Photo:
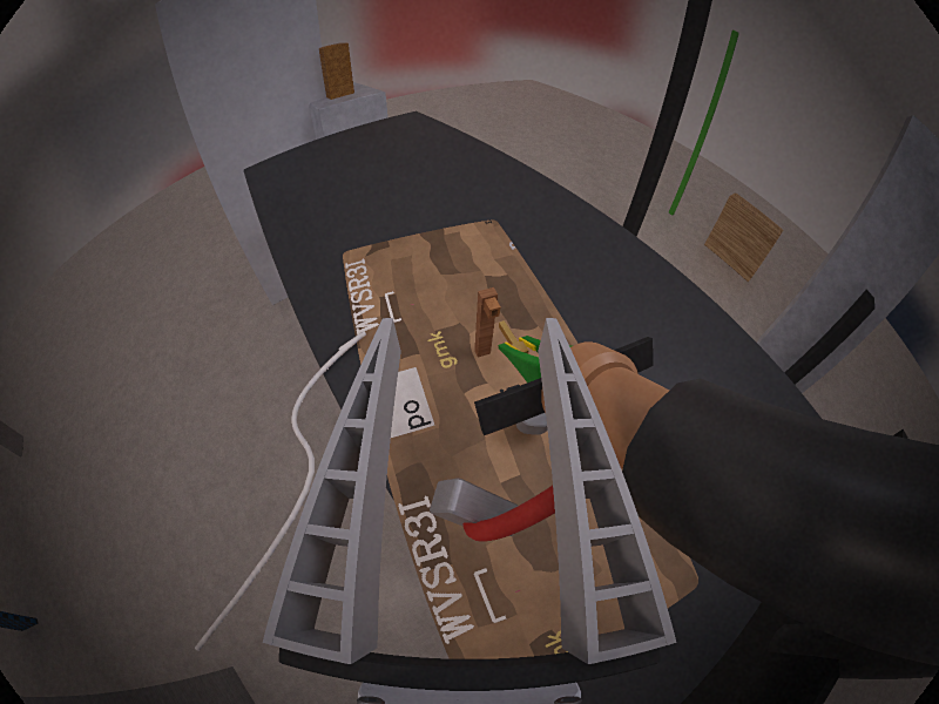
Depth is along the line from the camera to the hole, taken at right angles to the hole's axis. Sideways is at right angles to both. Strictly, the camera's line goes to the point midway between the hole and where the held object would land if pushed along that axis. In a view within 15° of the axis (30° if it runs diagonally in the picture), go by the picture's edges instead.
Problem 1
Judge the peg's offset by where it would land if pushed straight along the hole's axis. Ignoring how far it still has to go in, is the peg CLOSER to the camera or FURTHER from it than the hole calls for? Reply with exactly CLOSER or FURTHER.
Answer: FURTHER
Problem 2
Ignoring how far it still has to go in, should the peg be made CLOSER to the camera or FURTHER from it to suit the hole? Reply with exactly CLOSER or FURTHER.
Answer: CLOSER
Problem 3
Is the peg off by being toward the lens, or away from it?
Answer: Away from the lens, 3.7 mm.
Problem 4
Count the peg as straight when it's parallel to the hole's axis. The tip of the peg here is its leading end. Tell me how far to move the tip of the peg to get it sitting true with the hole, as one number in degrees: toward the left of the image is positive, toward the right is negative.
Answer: -3.8°
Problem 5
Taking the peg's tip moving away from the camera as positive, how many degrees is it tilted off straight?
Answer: 8.0°
